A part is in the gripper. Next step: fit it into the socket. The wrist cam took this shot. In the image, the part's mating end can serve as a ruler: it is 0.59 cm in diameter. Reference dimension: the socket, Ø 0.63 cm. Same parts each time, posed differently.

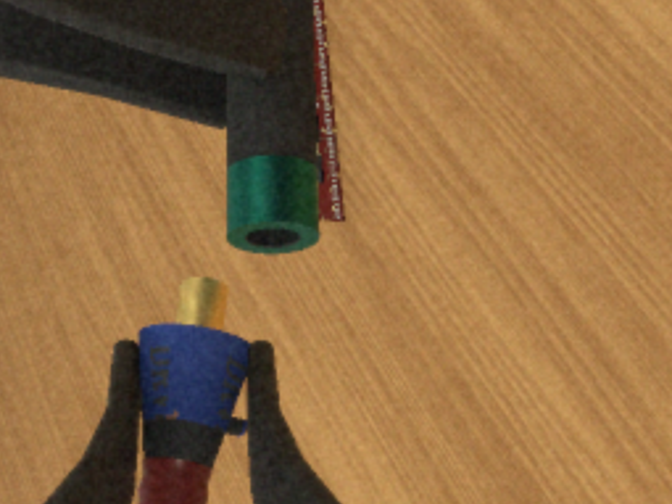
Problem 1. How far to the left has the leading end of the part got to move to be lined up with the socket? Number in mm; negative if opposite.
-8
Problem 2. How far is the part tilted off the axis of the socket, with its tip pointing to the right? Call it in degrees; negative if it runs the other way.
8
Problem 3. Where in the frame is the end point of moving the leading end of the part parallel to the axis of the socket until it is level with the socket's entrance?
(205, 258)
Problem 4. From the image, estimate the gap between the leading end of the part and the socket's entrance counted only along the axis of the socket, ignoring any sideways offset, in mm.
3

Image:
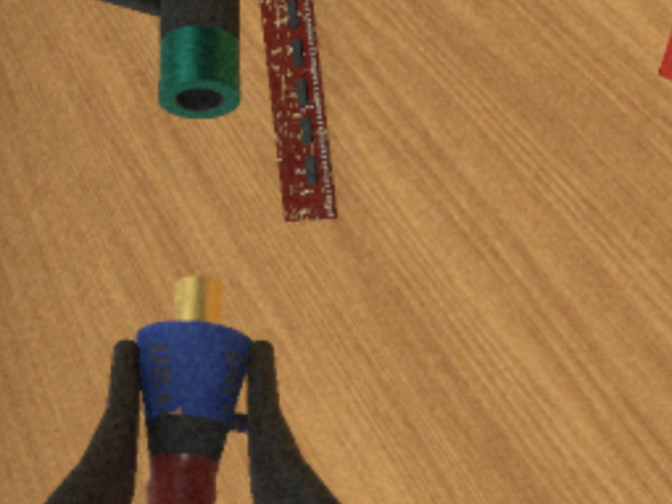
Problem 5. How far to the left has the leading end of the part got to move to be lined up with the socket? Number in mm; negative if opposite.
0
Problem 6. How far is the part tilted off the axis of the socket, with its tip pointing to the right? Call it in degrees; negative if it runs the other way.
4
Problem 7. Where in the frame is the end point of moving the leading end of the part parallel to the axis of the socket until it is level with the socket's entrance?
(200, 75)
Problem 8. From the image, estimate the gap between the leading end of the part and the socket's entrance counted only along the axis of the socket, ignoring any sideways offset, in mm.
29

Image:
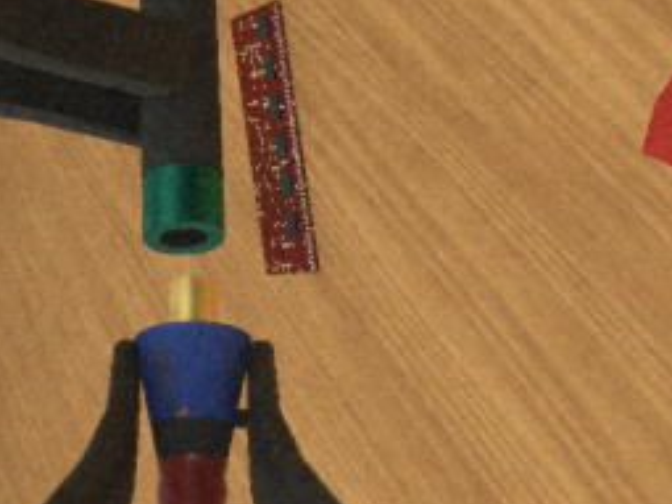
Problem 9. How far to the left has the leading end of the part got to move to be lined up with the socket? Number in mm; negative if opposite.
1
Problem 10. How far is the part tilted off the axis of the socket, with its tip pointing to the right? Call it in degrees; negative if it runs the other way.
2
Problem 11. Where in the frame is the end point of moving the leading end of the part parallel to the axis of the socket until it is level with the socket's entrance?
(191, 199)
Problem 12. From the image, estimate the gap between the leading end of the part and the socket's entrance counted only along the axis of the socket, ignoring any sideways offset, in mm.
12

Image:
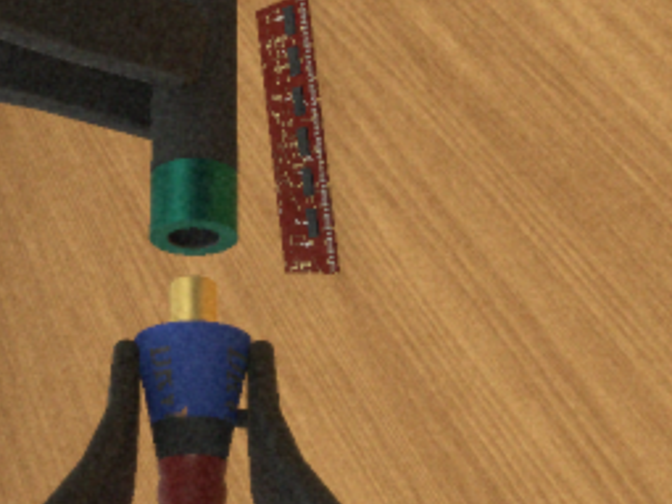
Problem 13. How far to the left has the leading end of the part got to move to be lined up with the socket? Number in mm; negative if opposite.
0
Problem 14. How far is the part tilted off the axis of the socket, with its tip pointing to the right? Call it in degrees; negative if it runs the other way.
0
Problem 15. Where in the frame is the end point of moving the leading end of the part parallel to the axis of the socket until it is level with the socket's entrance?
(193, 238)
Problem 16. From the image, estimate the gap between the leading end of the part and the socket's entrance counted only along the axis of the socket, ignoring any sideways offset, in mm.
6

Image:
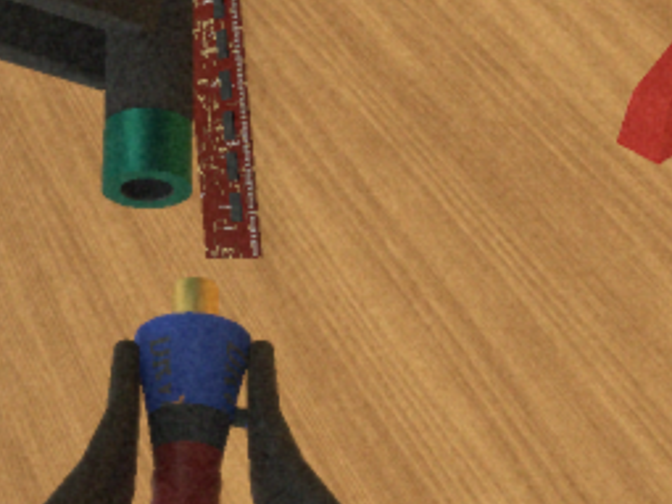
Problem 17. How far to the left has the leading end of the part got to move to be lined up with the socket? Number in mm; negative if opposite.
6
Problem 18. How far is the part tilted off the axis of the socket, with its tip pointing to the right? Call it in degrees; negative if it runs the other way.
2
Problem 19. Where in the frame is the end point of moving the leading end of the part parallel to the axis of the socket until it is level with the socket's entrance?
(196, 218)
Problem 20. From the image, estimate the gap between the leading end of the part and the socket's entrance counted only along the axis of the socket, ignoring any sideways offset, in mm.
9

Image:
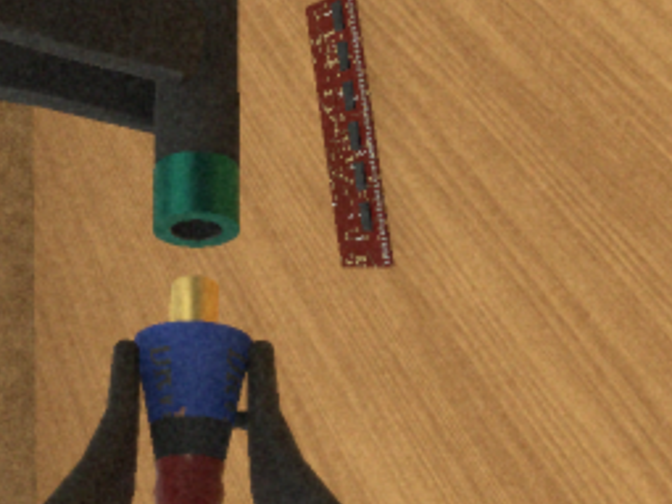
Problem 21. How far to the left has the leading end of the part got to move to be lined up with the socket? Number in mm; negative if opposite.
0
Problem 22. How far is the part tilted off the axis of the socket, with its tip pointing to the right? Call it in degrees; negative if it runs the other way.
1
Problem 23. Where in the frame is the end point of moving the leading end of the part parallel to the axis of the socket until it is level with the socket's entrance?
(195, 223)
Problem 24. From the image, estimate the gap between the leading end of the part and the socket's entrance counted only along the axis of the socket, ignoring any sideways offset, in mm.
8
